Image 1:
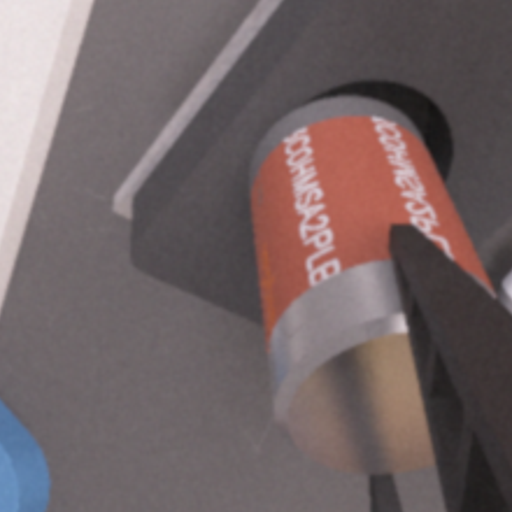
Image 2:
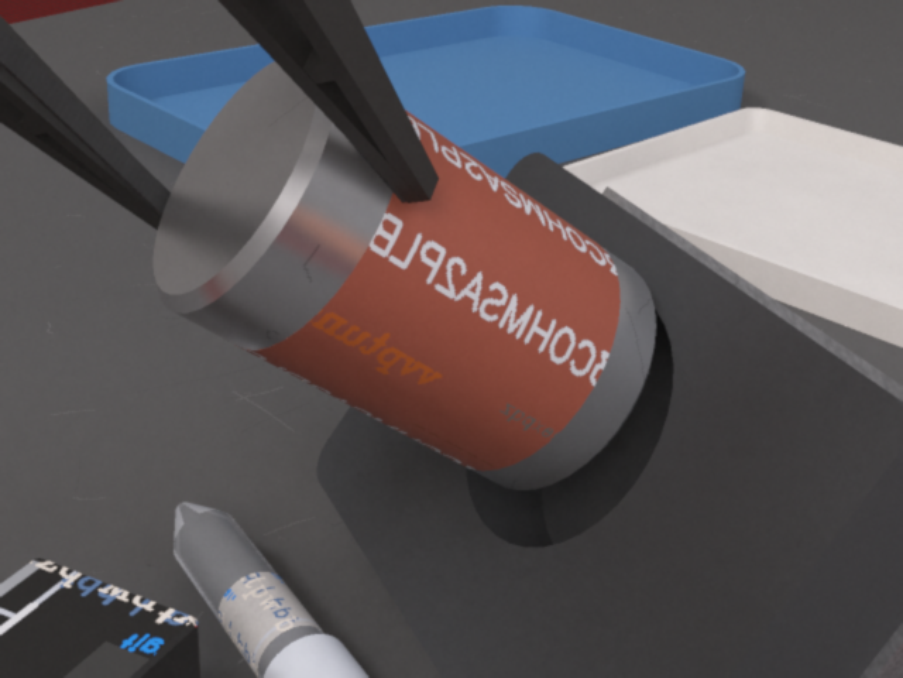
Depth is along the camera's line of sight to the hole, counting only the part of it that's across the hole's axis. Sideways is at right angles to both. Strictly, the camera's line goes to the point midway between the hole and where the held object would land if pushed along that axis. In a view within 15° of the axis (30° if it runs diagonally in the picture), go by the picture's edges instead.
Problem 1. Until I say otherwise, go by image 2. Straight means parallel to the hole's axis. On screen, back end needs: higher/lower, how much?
Lower, 1.8°
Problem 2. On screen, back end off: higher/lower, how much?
Higher, 1.8°
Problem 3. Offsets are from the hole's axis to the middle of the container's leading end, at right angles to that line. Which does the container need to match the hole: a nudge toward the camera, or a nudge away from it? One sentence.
It needs a nudge toward the camera.
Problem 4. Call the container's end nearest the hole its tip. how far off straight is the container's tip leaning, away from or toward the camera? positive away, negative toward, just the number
-2.6°
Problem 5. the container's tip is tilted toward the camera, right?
yes
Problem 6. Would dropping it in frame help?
Yes
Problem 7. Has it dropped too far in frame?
No
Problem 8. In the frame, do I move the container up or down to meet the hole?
down
